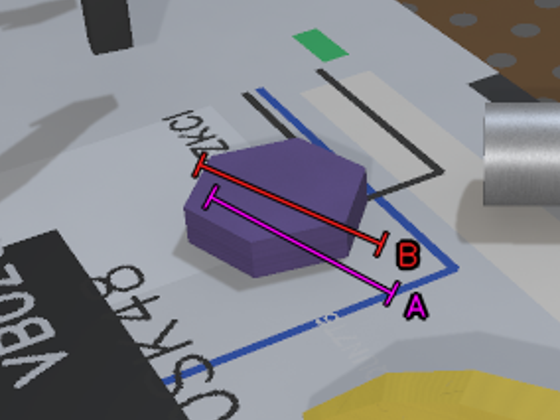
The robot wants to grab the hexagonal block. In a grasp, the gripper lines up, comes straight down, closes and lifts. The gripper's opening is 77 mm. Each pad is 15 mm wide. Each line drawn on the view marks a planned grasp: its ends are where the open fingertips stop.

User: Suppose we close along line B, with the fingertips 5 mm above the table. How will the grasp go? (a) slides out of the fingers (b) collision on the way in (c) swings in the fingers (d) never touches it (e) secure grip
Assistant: e
